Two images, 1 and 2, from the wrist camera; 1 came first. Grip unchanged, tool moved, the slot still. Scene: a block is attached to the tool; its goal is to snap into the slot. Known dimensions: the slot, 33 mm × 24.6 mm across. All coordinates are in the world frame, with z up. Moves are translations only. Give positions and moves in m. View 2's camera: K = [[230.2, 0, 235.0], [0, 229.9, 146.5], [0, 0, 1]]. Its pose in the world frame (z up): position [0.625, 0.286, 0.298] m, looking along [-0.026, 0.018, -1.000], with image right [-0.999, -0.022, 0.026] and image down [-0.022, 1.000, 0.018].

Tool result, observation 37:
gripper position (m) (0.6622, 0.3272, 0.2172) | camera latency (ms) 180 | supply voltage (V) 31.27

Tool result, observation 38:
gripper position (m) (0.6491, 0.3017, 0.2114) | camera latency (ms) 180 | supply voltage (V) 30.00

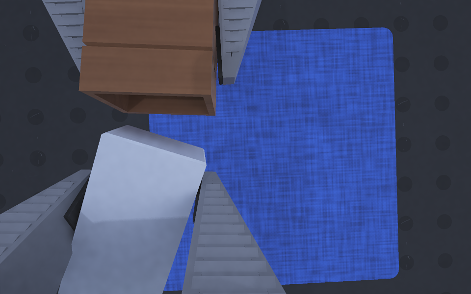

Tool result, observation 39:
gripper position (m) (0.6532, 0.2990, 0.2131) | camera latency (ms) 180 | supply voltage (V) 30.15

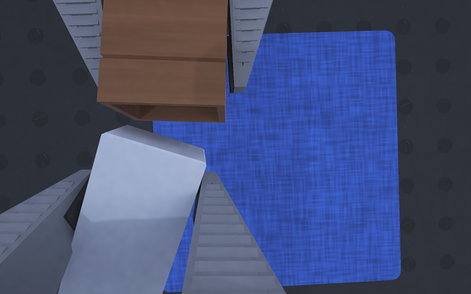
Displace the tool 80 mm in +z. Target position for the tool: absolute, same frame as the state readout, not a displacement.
(0.6532, 0.2990, 0.2931)
